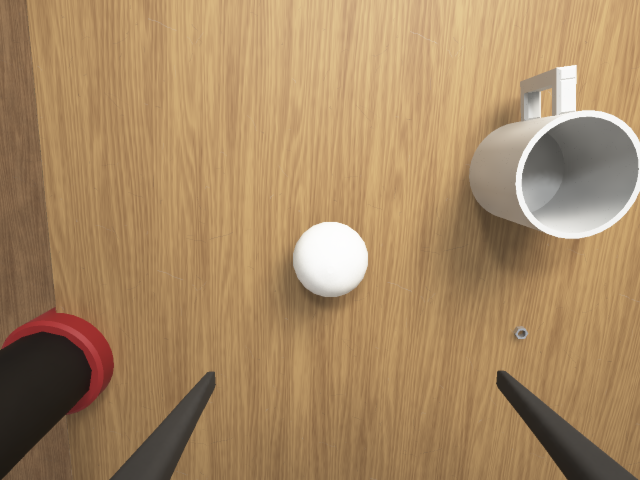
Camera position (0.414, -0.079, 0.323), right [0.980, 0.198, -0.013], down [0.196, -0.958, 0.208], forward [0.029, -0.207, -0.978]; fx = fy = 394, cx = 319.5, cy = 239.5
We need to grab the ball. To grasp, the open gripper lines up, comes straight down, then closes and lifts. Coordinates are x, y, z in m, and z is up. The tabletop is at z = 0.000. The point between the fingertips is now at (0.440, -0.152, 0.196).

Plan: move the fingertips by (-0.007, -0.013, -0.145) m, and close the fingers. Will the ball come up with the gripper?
No.

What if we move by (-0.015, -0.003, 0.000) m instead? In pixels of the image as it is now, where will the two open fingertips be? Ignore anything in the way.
(172, 378) and (453, 377)

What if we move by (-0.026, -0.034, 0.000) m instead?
(133, 444) and (401, 444)

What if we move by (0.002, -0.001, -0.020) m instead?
(233, 354) and (479, 353)

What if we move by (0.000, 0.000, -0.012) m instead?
(223, 361) and (483, 360)
